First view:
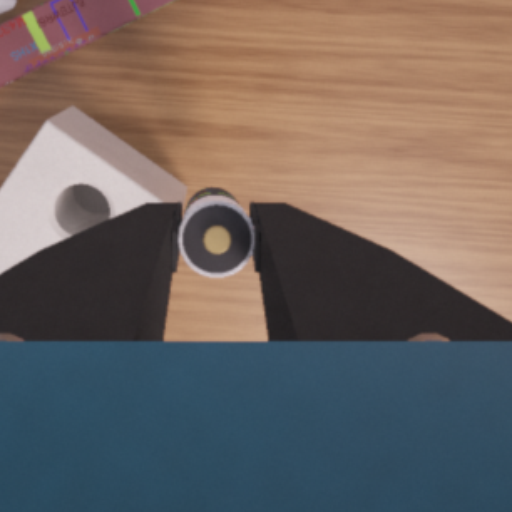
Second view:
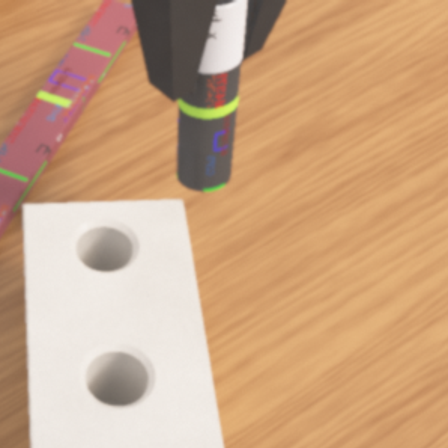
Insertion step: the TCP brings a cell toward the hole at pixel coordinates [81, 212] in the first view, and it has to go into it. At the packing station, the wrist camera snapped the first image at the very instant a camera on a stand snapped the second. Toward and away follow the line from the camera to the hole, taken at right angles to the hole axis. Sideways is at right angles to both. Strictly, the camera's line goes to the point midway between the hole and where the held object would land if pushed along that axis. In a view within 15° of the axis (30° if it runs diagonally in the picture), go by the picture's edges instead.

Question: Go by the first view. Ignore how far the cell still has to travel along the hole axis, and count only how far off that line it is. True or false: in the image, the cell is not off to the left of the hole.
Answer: True
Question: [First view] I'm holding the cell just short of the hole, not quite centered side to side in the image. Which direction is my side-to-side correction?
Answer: Leftward.
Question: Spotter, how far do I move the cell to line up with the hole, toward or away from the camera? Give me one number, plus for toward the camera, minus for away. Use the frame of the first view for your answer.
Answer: -12.3 mm
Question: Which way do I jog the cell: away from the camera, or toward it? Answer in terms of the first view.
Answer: away
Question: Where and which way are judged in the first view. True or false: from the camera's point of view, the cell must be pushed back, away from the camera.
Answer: True
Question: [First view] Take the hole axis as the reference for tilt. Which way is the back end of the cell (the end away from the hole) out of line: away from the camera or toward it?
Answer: Toward it
